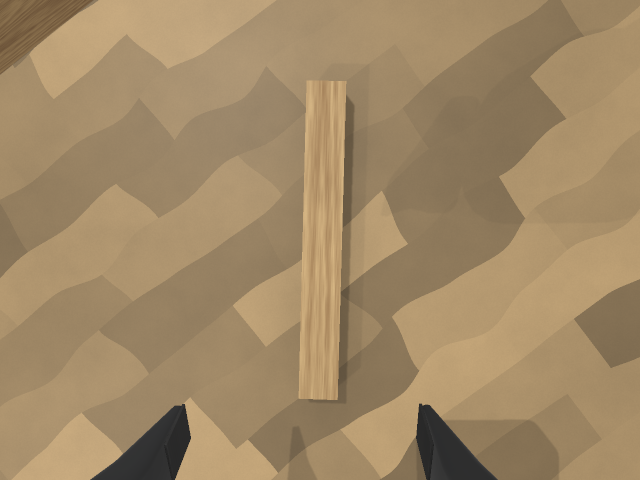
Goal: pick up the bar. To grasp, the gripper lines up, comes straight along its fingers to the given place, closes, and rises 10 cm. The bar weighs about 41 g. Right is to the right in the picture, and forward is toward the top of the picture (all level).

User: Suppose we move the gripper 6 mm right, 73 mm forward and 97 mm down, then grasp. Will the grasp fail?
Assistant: No
